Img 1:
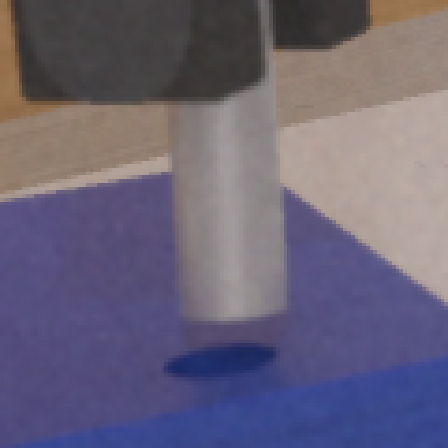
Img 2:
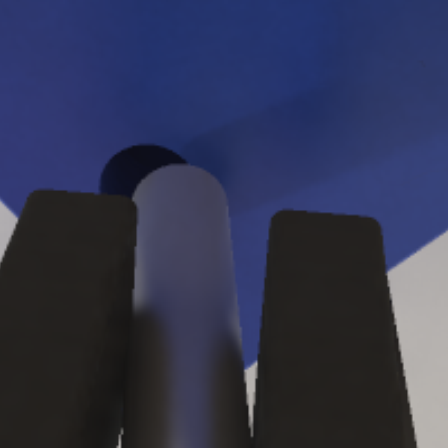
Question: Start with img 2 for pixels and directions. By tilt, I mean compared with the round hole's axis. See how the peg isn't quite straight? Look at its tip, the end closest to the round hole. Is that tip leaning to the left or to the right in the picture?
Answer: Left
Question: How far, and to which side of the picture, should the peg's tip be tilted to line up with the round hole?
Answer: 6° to the right
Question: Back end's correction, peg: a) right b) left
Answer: b
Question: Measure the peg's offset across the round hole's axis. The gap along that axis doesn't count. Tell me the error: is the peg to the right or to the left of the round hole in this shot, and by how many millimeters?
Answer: To the right, 2 millimeters
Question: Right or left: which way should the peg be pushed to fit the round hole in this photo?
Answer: It should be pushed to the left.
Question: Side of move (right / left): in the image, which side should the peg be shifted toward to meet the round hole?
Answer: Left
